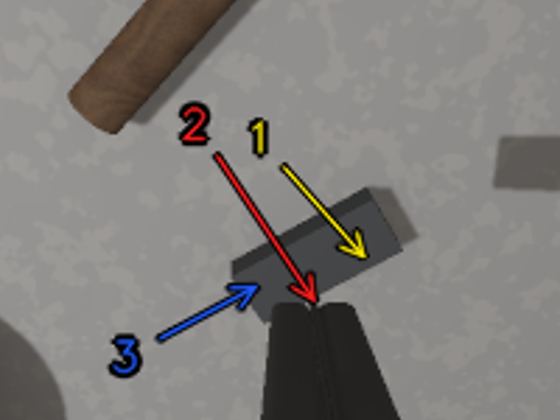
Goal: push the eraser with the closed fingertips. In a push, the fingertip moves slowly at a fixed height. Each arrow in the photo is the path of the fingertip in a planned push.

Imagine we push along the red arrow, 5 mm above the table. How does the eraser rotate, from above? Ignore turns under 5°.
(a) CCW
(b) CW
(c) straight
a

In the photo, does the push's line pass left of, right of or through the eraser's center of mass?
Left of it

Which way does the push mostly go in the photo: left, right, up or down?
down
